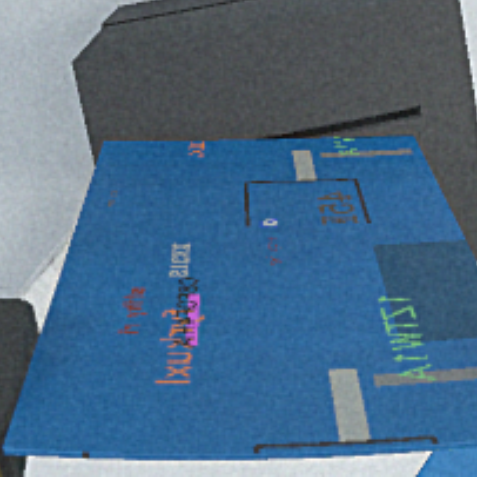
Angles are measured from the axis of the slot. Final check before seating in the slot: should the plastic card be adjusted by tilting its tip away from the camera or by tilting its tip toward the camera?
It should be adjusted by tilting its tip 6° away from the camera.
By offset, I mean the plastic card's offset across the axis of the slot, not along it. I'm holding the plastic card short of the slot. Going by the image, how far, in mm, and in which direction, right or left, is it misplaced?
2.9 mm, left
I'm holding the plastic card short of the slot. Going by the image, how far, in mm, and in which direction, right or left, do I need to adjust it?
2.9 mm, right
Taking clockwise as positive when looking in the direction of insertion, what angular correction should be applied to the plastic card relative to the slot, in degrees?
-10°
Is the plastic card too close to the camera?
Yes.
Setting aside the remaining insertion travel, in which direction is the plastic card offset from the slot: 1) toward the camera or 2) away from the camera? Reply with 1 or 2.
1
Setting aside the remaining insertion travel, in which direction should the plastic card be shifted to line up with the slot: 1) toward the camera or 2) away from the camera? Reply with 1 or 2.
2
